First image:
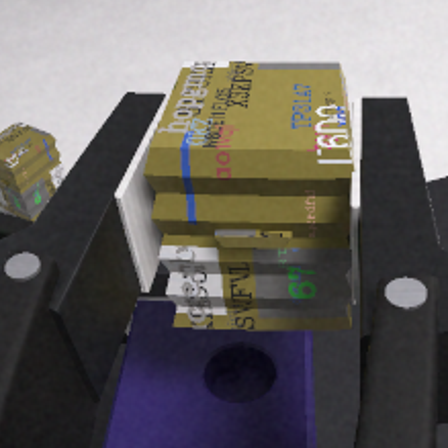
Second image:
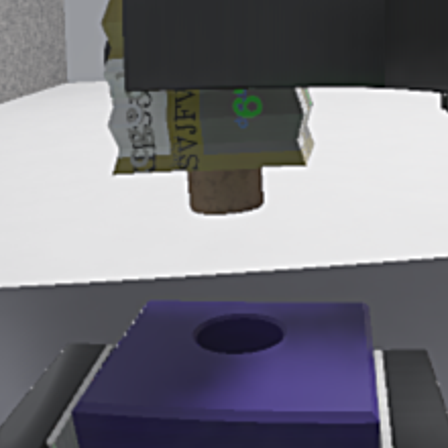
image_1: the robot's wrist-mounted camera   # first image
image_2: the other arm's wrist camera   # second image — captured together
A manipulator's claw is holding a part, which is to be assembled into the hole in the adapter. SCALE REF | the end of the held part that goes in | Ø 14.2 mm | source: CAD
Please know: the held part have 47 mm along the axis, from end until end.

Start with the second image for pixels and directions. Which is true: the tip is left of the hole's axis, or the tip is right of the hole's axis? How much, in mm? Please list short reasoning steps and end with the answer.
Tip at [227, 207], hole at [239, 332]
Gap along the axis ≈ 21.4 mm
Pushed straight in, it lands at [233, 313]
Its miss has a component of 5.4 px left
Scale that way ≈ 5.26 px/mm
Offset = 5.4 / 5.26 = 1.0 mm
Answer: left, 1.0 mm
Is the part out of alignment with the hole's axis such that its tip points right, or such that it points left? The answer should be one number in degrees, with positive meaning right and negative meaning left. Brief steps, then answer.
Tip at [227, 207]
20 mm back along its center line: [220, 99]
If it were straight, that would be at [223, 99]
The difference has a component of 3.1 px left
At about 5.53 px/mm, that's 3.1 / 5.53 = 0.6 mm
Its rear end leans asin(0.6 / 20) = 2° that way, so its tip points right
Answer: +2
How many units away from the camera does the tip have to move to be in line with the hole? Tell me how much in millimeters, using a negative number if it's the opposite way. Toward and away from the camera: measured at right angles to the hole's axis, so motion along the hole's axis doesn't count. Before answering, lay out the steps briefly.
The second image: tip at [227, 207], hole at [239, 332]
The first image: tip at [268, 301], hole at [239, 371]
Let g be the gap along the axis, d the offset away from the second image's camera, and s the offset to the right in the second image
s ≈ -1.0 mm
In the second image it looks 23.1 mm out along the axis: 0.91 g + 0.42 d = 23.1
In the first image it looks 8.8 mm across the axis (right is positive): 1.0 d - 0.05 s = 8.8
Solving: g = 21.3 mm, d = 8.8 mm
Answer: -8.8
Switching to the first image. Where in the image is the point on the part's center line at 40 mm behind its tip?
[256, 135]
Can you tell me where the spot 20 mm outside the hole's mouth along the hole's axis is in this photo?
[226, 315]
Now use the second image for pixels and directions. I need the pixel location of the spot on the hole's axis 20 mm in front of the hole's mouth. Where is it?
[233, 227]
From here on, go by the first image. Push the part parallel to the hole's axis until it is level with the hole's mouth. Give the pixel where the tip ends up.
[277, 362]
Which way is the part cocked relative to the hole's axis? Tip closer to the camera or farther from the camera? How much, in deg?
closer, 2°
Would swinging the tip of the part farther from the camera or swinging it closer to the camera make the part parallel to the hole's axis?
farther
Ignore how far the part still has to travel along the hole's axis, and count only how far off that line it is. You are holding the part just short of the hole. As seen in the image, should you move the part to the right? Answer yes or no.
No
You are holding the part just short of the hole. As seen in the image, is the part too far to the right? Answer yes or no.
Yes
